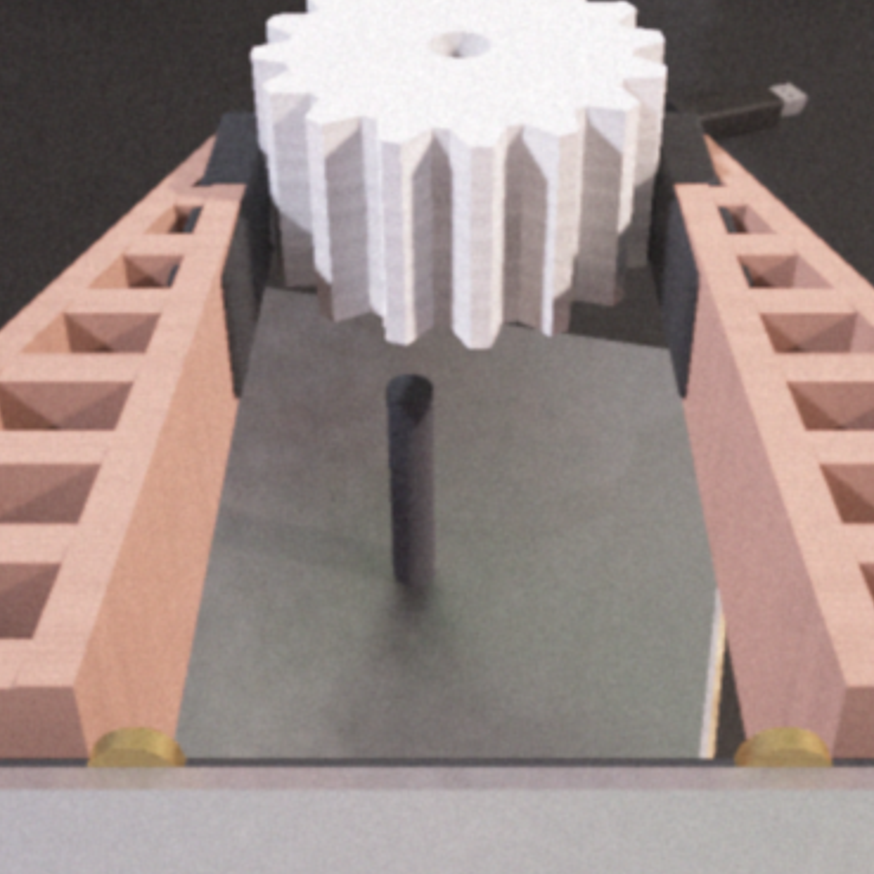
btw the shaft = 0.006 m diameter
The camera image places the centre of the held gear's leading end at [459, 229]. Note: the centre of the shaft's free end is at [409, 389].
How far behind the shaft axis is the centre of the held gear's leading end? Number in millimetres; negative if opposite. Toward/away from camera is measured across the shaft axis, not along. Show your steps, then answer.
Leading end at [459, 229], shaft at [409, 389]
Gap along the axis ≈ 25.7 mm
Pushed straight on, it lands at [459, 403]
Its miss has a component of 14.9 px toward the viewer
Scale that way ≈ 5.31 px/mm
Offset = 14.9 / 5.31 = 2.8 mm
=> -2.8
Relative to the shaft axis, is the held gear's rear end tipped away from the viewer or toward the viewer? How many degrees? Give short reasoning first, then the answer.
If it were straight, the held gear would be seen about 57° from end-on
It's seen about 57° from end-on
Its rear end leans 57 - 57 = 0°
=> 0°
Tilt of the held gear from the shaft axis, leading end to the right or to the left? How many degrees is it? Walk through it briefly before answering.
Leading end at [459, 229]
20 mm back along its center line: [459, 71]
If it were straight, that would be at [459, 71]
The difference has a component of 0.0 px to the left
At about 9.42 px/mm, that's 0.0 / 9.42 = 0.0 mm
Its rear end leans asin(0.0 / 20) = 0° that way
=> 0°
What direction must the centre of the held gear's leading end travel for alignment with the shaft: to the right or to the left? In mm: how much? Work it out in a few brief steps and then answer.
Leading end at [459, 229], shaft at [409, 389]
Gap along the axis ≈ 25.7 mm
Pushed straight on, it lands at [459, 403]
Its miss has a component of 49.9 px to the right
Scale that way ≈ 8.02 px/mm
Offset = 49.9 / 8.02 = 6.2 mm
=> 6.2 mm left
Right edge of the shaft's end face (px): [433, 388]
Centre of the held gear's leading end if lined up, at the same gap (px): [405, 216]
